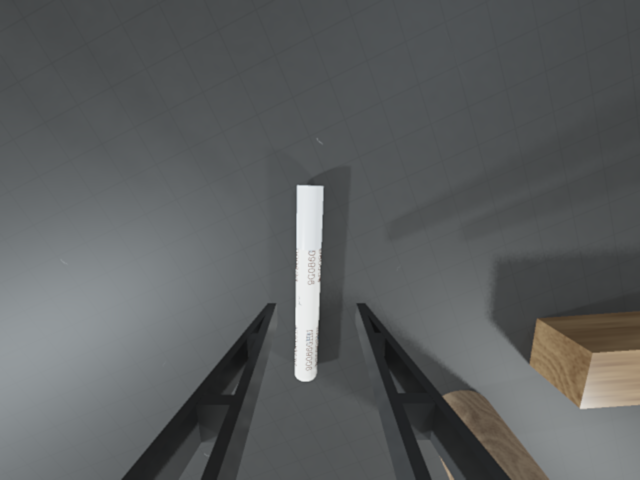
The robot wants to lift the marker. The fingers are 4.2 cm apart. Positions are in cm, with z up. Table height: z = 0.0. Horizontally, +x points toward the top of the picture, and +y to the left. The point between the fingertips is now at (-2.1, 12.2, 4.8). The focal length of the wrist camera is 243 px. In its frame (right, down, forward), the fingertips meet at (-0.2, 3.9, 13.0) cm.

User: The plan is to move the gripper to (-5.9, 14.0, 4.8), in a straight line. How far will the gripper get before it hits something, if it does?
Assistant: All the way

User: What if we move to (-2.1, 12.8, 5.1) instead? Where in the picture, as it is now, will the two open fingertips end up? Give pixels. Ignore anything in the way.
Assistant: (264, 315) and (344, 315)

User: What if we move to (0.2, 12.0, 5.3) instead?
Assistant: (277, 275) and (362, 275)

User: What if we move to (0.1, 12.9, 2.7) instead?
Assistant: (269, 261) and (339, 261)

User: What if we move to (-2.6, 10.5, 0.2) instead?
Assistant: (310, 285) and (368, 285)
